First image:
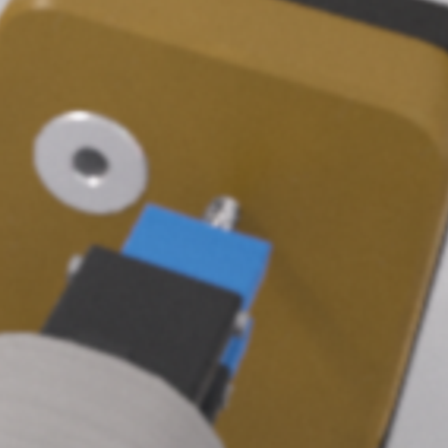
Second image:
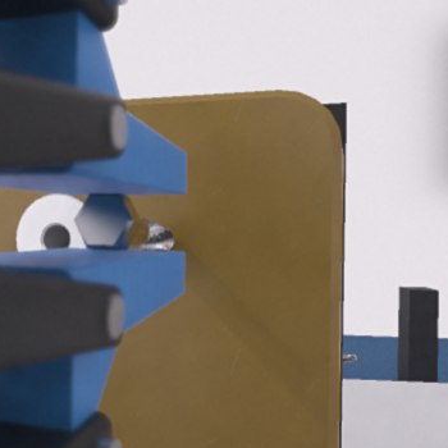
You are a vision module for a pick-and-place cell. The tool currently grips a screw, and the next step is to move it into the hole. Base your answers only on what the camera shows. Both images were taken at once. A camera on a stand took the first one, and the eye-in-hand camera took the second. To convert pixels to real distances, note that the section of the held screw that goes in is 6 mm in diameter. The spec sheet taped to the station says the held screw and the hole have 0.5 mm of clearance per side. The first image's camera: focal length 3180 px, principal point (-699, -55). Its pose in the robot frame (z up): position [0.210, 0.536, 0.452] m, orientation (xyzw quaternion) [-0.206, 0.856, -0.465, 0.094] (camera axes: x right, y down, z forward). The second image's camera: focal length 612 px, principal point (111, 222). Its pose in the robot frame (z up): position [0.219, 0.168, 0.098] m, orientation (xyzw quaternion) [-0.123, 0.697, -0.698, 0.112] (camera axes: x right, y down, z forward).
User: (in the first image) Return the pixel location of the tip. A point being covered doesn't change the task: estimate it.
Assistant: (224, 211)
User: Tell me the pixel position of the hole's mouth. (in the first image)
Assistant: (89, 165)
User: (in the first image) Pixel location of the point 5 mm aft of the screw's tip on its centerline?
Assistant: (218, 222)
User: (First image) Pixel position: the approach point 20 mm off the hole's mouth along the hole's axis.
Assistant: (57, 222)
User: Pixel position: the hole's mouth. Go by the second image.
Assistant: (55, 239)
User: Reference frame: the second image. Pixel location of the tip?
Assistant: (161, 240)
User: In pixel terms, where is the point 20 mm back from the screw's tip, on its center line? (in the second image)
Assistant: (129, 229)
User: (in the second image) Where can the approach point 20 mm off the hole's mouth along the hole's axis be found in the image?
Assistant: (11, 241)
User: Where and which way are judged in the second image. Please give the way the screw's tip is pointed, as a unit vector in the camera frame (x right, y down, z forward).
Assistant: [0.37, 0.13, 0.92]
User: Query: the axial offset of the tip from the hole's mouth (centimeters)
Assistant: 0.1
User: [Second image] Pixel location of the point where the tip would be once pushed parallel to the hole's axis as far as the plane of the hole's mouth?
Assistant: (162, 240)
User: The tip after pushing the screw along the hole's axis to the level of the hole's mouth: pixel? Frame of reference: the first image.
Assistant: (226, 207)
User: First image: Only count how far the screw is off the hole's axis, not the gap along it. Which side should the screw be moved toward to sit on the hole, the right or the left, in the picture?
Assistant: left
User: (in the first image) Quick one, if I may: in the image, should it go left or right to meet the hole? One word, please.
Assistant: left
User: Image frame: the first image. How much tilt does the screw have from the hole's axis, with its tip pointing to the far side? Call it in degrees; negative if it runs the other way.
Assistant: 7
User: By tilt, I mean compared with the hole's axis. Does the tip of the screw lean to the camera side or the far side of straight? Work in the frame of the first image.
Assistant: It leans to the far side, by 7°.
